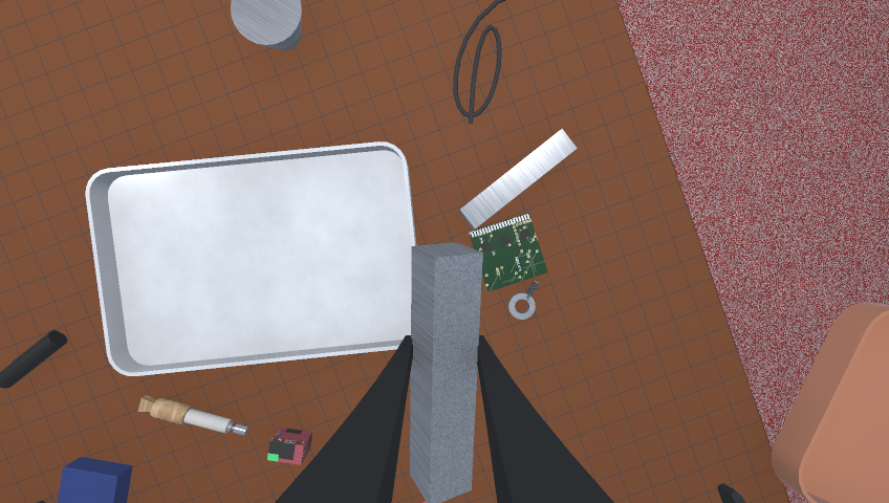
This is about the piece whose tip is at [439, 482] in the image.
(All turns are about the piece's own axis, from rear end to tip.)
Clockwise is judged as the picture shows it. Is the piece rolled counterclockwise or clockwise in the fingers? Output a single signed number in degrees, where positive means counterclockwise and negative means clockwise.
28
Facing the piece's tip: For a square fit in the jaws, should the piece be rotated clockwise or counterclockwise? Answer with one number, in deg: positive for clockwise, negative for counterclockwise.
-28
